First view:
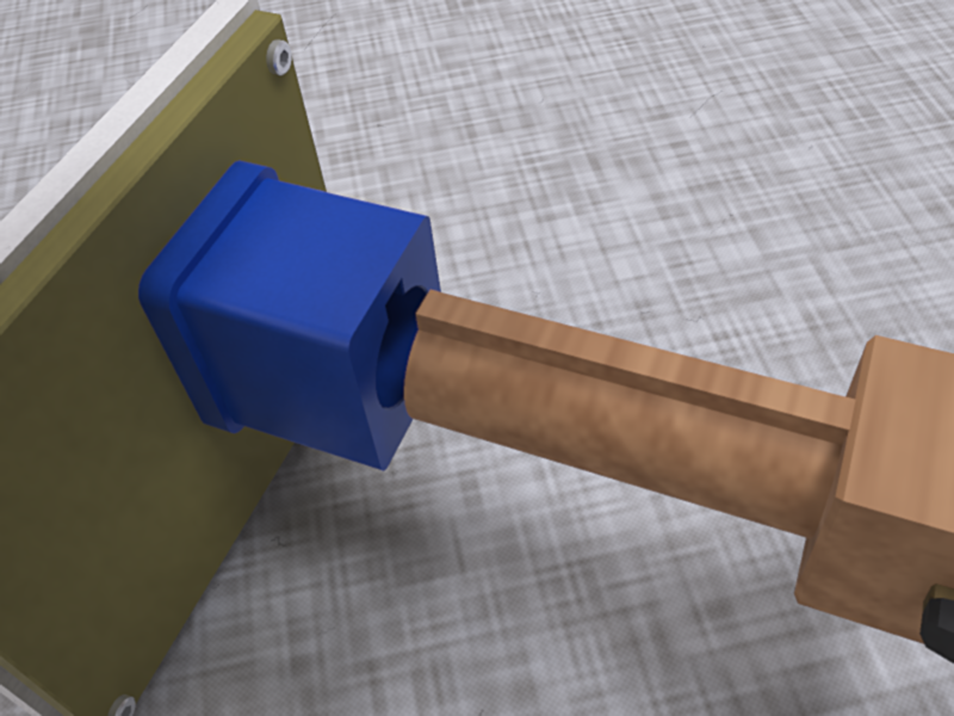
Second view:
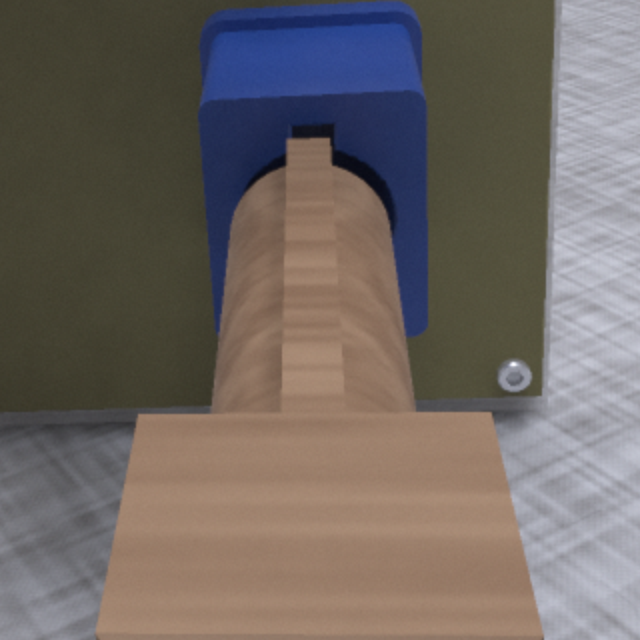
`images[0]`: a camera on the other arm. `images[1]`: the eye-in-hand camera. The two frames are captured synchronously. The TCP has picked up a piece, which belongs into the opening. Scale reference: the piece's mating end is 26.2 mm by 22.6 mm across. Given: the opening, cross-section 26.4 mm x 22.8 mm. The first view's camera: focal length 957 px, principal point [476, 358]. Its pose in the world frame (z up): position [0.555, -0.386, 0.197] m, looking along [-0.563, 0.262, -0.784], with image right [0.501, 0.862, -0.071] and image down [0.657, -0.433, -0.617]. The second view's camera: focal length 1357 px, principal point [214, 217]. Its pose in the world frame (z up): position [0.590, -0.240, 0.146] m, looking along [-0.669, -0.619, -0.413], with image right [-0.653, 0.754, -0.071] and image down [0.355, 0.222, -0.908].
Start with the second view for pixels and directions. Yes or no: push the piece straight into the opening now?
No. Shift the piece 1.0 mm to the right. Then slide it straight in.
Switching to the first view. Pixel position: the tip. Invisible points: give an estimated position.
[431, 358]
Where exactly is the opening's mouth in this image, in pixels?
[405, 347]
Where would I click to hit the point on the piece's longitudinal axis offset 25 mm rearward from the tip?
[564, 395]
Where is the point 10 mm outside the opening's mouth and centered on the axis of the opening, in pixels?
[455, 362]
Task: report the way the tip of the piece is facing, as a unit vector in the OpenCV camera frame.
[-0.92, -0.26, 0.29]
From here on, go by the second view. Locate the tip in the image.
[310, 236]
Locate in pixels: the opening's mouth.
[316, 222]
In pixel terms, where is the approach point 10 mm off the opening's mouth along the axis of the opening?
[317, 252]
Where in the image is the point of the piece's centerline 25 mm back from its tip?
[311, 322]
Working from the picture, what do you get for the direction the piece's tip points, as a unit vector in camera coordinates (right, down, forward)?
[0.06, -0.42, 0.91]
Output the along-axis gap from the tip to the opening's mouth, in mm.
5.8
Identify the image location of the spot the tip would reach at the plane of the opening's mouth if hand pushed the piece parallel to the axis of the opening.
[309, 219]
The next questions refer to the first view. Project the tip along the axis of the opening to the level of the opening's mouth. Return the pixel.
[402, 350]
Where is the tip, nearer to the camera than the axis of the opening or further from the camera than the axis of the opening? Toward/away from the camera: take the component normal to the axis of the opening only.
Nearer
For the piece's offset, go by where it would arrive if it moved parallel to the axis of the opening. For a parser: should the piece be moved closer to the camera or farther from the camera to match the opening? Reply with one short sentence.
It should be moved farther from the camera.
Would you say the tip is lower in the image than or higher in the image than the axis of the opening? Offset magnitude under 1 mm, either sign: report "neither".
neither
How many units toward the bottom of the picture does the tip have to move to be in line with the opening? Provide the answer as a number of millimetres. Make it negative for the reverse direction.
-0.5
